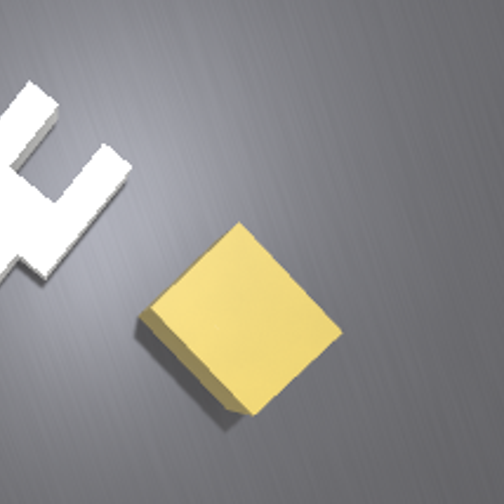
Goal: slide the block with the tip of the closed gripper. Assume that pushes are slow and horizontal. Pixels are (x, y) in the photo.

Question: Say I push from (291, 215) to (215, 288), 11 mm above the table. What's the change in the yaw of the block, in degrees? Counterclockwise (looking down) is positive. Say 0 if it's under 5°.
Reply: 34
